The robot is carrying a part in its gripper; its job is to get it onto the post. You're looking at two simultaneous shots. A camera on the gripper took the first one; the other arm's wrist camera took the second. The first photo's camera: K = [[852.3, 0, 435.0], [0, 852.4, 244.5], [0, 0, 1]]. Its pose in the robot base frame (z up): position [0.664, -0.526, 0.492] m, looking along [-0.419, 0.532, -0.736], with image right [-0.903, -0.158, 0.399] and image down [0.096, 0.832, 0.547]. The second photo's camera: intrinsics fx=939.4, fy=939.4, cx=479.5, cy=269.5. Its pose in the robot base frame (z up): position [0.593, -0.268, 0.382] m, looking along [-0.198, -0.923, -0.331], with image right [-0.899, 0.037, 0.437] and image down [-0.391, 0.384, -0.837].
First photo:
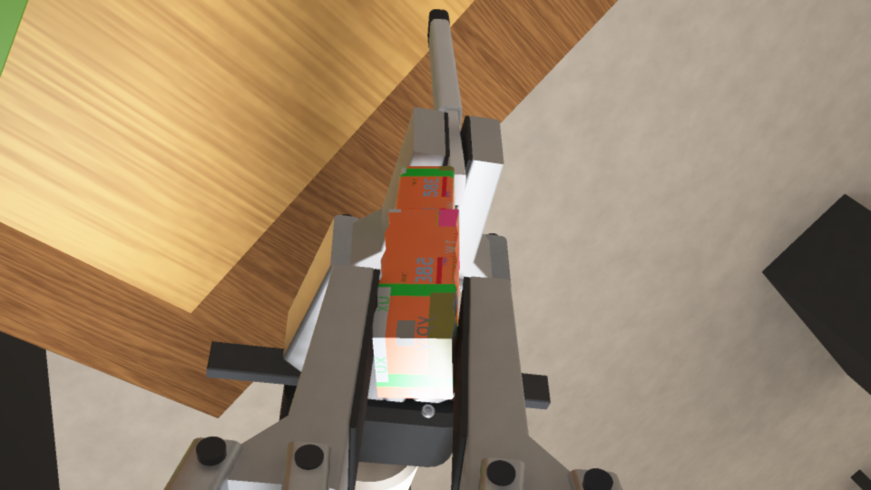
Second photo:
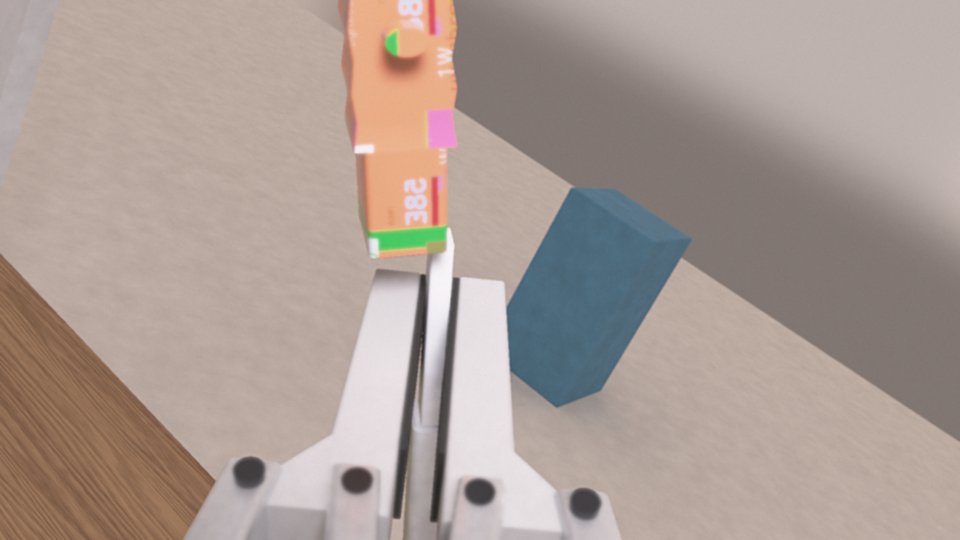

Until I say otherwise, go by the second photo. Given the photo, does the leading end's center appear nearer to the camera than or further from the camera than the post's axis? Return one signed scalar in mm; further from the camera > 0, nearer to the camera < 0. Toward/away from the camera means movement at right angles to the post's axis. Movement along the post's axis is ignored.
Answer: -2

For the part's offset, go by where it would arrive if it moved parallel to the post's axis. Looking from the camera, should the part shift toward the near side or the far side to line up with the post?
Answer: Far side

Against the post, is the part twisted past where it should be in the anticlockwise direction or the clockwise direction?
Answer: anticlockwise

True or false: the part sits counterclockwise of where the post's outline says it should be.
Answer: True.

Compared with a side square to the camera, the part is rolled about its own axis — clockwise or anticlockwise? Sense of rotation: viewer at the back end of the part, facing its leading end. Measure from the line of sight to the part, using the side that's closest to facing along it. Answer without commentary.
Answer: Anticlockwise

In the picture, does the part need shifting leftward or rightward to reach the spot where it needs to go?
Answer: It needs shifting rightward.

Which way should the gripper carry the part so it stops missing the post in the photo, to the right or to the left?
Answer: It should carry it to the right.

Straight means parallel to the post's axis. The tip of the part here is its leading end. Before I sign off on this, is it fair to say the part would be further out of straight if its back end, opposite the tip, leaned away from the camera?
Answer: No

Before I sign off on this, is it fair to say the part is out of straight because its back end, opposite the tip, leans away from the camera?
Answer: No

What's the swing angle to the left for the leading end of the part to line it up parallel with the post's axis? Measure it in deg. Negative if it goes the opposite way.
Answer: +4.1

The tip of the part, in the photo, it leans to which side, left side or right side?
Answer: right

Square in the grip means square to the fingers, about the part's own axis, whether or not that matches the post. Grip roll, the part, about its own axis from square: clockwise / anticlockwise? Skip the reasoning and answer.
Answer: Anticlockwise
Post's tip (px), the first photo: (456, 189)
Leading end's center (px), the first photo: (428, 196)
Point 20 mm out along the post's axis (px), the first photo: (462, 234)
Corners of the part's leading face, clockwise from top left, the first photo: (400, 165), (454, 165), (455, 225), (404, 225)
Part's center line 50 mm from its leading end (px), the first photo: (416, 332)
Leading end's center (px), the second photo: (401, 233)
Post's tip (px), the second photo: (441, 236)
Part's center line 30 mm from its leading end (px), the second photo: (396, 62)
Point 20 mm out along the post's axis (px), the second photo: (448, 126)
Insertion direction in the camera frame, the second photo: [-0.08, 0.91, 0.40]
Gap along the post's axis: 1 mm
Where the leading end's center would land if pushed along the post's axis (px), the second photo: (401, 239)
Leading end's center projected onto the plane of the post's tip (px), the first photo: (428, 194)
